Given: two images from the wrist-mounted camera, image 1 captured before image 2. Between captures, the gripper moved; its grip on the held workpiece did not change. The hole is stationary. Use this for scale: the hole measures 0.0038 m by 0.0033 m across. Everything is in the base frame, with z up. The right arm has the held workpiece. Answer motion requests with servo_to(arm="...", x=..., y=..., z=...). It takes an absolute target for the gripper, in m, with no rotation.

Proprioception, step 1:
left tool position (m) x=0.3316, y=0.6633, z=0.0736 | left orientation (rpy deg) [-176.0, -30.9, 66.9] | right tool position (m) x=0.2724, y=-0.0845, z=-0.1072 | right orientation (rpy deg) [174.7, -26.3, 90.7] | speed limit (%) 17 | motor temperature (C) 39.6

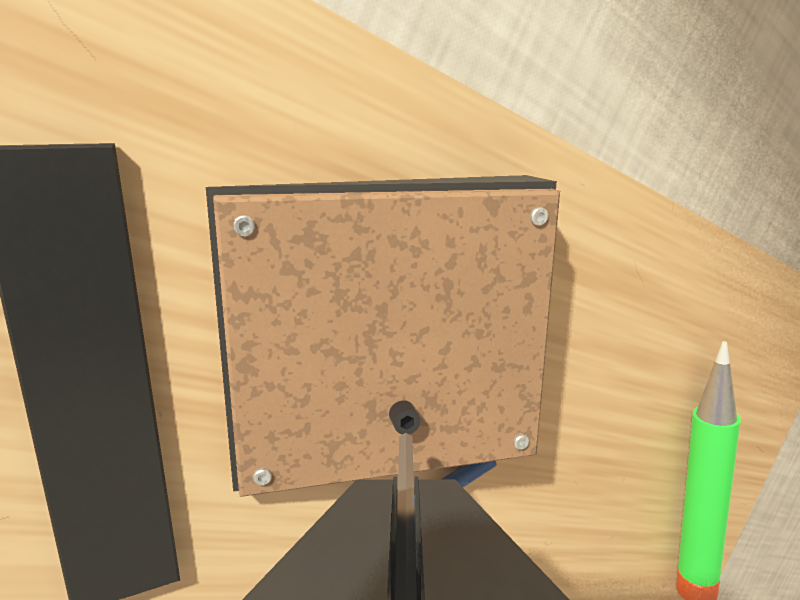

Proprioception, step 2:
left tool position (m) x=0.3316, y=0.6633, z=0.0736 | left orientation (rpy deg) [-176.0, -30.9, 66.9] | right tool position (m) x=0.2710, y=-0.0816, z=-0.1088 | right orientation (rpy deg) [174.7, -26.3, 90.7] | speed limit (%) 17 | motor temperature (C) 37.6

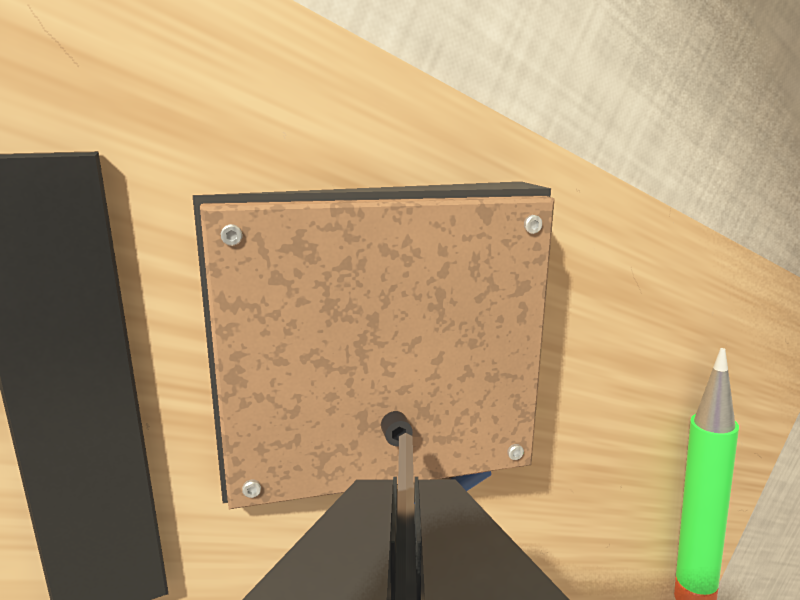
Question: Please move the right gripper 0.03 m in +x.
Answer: servo_to(arm="right", x=0.3010, y=-0.0816, z=-0.1088)
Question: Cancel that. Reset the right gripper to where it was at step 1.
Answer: servo_to(arm="right", x=0.2724, y=-0.0845, z=-0.1072)
